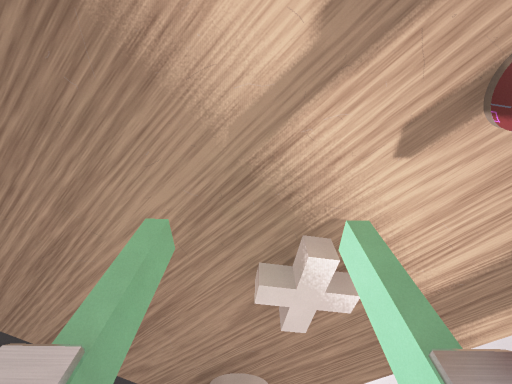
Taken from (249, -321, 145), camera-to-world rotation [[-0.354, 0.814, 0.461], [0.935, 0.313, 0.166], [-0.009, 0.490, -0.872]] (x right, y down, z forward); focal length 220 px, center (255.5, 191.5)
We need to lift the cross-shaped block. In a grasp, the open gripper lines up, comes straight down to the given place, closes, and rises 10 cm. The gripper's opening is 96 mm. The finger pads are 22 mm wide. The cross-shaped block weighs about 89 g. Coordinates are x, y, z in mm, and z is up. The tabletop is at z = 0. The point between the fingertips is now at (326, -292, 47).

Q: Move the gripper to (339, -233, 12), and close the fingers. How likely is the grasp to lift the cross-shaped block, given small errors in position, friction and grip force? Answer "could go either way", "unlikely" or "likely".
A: could go either way

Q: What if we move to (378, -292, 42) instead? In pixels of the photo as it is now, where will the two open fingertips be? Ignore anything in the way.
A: (162, 281) and (299, 282)

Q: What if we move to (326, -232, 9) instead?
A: (267, 221) and (393, 223)
